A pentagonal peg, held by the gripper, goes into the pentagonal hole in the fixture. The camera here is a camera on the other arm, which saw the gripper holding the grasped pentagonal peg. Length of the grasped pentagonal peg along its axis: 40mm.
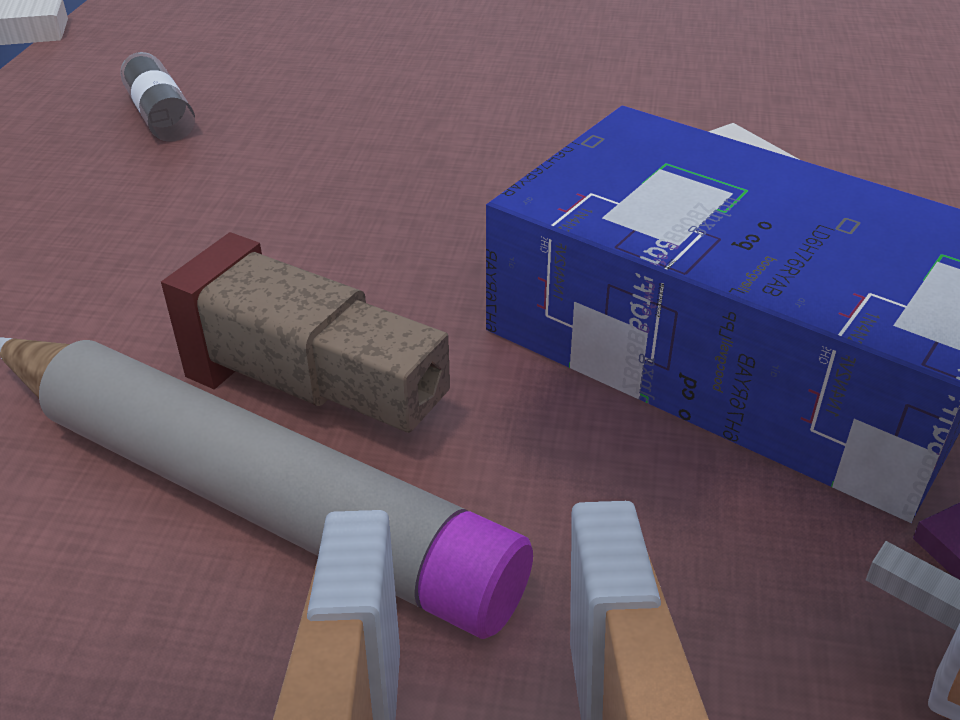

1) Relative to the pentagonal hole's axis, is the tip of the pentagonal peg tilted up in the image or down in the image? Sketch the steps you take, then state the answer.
Tip at x=877, y=559
10 mm back along its center line: x=938, y=593
If it were straight, that would be at x=942, y=585
The difference has a component of 8.7 px down in the image
At about 6.49 px/mm, that's 8.7 / 6.49 = 1.3 mm
Its rear end leans asin(1.3 / 10) = 7° that way, so its tip points up in the image
Answer: Up
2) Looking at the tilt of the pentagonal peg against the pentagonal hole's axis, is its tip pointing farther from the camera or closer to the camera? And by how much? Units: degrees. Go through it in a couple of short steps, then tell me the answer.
Tip at x=877, y=559
10 mm back along its center line: x=938, y=593
If it were straight, that would be at x=942, y=585
The difference has a component of 0.7 px closer to the camera
At about 0.49 px/mm, that's 0.7 / 0.49 = 1.4 mm
Its rear end leans asin(1.4 / 10) = 8° that way, so its tip points farther from the camera
Answer: 8° farther
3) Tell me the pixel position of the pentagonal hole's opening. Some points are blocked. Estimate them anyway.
x=429, y=383
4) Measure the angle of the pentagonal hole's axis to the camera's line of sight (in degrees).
65
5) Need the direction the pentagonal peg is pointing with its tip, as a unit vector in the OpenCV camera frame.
[-0.75, -0.42, 0.51]
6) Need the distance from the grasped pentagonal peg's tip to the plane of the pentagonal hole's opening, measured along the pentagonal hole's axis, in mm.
84.2
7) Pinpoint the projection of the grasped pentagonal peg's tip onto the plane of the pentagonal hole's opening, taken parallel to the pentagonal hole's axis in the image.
x=429, y=383
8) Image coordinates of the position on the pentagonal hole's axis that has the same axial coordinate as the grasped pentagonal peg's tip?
x=877, y=559
